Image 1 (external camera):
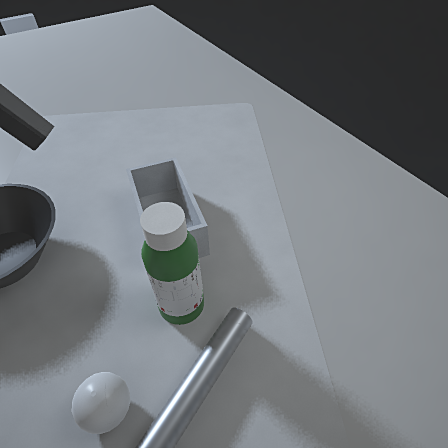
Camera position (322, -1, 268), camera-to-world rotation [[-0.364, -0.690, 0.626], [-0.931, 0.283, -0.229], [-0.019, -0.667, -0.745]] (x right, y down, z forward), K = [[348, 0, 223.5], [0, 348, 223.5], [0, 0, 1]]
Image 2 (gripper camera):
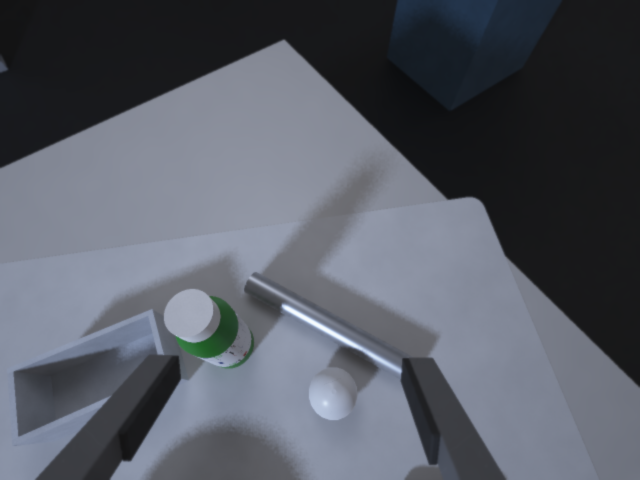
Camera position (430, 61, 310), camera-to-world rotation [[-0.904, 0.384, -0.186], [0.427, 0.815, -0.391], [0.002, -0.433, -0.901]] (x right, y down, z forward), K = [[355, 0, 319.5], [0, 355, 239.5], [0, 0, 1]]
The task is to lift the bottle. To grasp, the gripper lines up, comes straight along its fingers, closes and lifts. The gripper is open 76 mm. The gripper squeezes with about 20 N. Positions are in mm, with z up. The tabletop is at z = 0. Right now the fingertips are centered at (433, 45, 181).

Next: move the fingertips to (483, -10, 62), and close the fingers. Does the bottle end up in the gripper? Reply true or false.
true
